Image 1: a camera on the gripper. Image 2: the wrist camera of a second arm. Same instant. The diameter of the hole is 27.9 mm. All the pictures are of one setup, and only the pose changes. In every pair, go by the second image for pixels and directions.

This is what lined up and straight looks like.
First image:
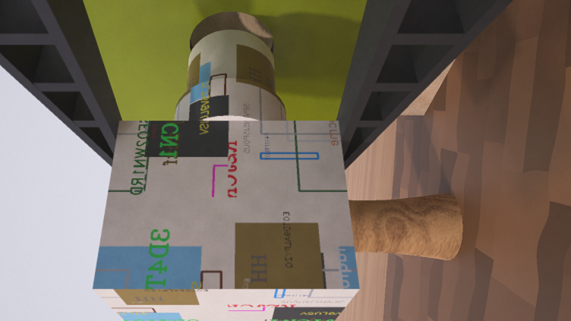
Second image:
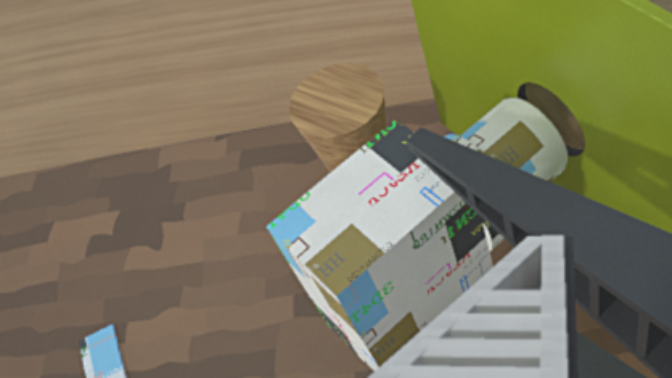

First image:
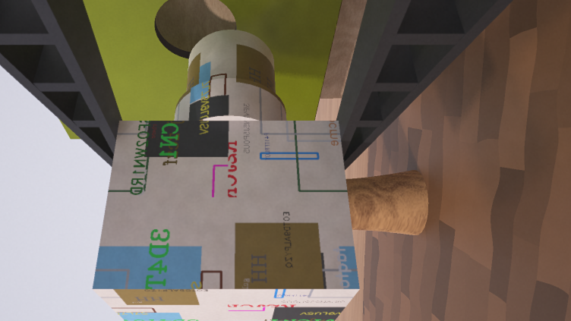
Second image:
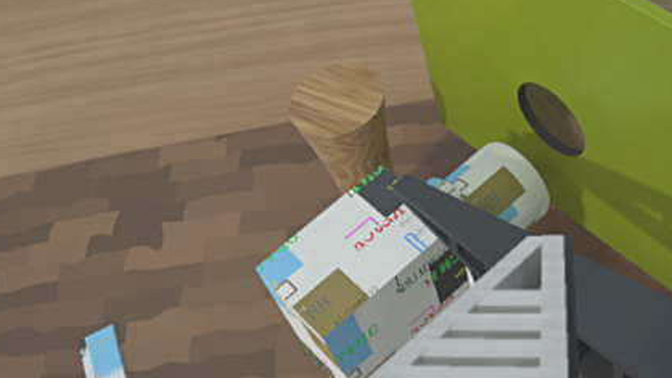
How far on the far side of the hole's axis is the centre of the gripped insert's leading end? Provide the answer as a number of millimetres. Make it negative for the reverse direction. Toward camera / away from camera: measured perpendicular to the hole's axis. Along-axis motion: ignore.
10.1

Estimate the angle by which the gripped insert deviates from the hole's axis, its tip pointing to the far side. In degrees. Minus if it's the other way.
2

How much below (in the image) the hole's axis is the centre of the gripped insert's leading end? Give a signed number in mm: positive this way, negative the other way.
6.4

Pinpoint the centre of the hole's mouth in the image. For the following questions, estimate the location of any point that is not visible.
[550, 120]

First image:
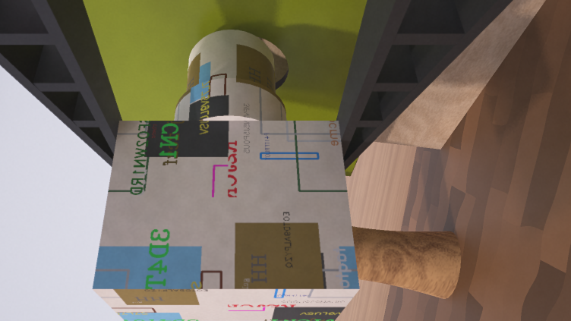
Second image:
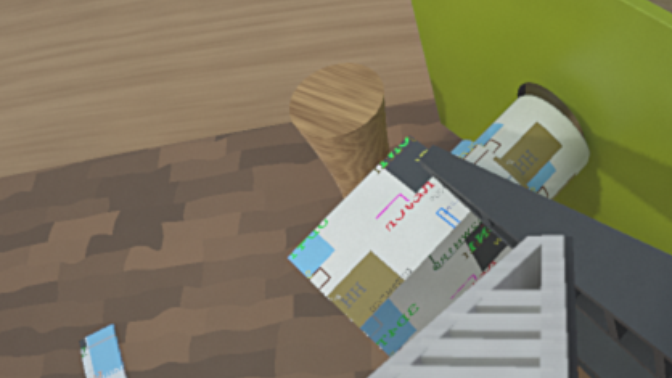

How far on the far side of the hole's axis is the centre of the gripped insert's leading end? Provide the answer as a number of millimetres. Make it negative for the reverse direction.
-7.2

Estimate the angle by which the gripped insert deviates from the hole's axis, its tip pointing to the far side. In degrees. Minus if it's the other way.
-7

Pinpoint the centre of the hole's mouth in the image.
[550, 120]

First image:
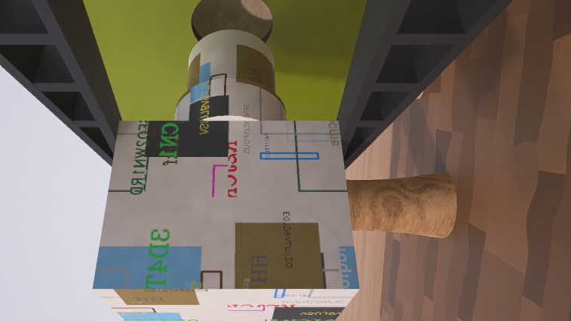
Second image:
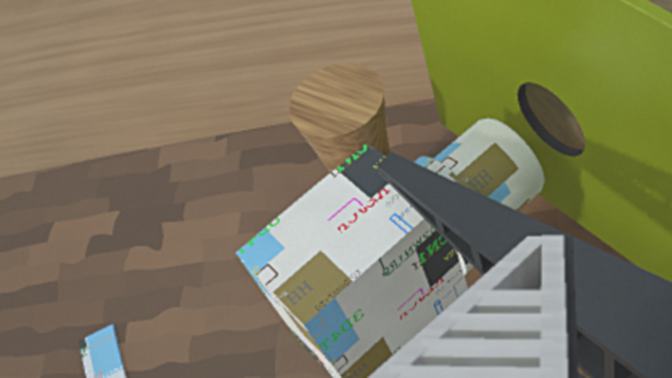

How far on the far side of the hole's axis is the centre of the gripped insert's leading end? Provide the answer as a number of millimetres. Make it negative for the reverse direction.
0.0

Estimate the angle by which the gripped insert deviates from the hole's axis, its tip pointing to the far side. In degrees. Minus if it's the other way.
0

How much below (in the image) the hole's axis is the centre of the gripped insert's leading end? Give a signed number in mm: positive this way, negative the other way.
0.0

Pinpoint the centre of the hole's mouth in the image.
[550, 120]

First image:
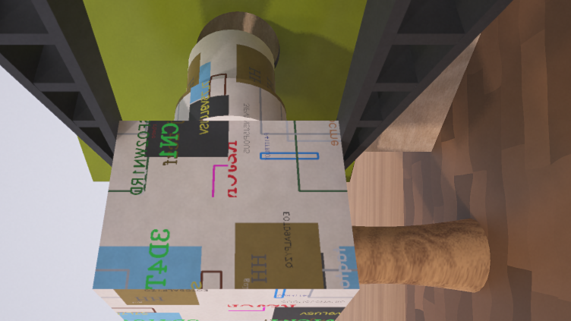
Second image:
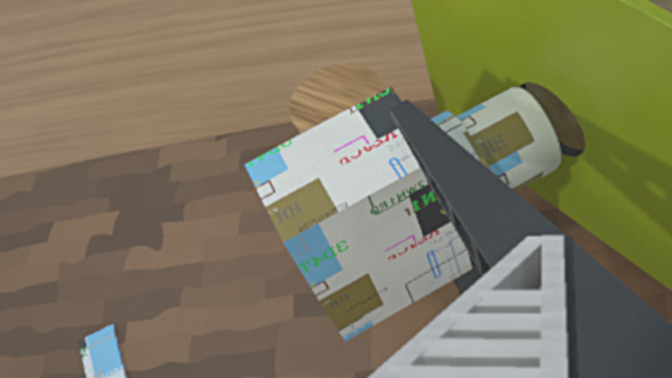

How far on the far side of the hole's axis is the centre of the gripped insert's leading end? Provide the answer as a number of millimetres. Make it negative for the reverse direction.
-1.7

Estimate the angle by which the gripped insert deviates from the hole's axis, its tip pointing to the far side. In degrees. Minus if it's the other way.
-8

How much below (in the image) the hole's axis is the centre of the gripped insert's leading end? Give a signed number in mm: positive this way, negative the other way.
-1.1

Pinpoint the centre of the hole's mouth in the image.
[550, 120]
